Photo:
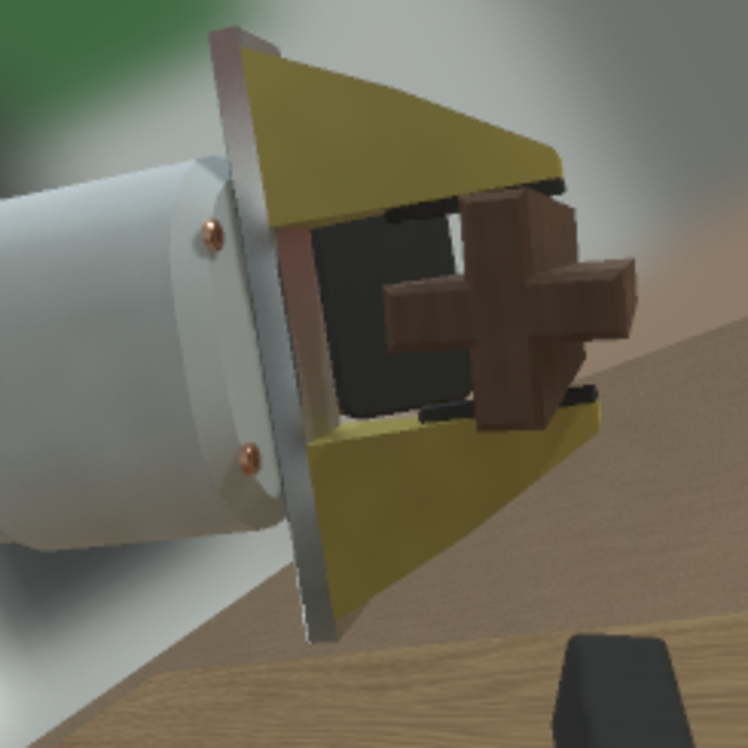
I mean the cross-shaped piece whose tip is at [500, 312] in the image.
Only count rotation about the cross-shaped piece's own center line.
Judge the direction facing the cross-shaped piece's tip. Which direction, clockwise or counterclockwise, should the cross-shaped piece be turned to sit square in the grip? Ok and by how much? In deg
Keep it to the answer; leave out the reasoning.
counterclockwise, 5°

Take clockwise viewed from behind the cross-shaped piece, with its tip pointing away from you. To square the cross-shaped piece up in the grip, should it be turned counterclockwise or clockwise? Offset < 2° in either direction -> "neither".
clockwise
